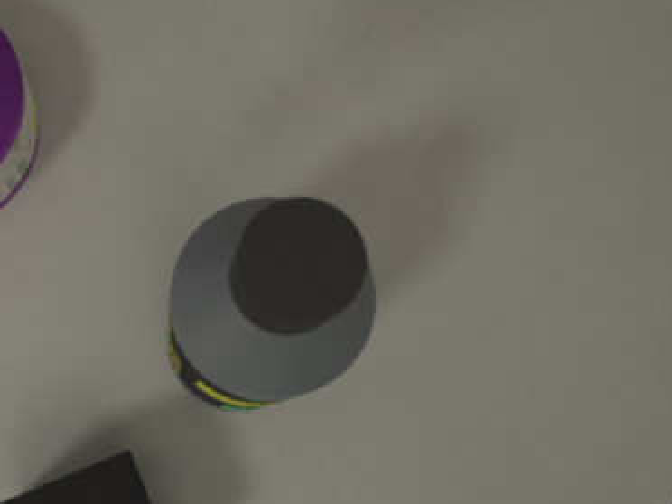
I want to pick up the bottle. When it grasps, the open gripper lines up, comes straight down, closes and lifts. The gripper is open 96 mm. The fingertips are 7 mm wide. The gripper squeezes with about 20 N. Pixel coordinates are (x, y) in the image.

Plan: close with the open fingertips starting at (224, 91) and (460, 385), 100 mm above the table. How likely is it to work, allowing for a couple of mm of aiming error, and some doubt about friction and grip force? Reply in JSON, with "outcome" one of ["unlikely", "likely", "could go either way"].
{"outcome": "unlikely"}
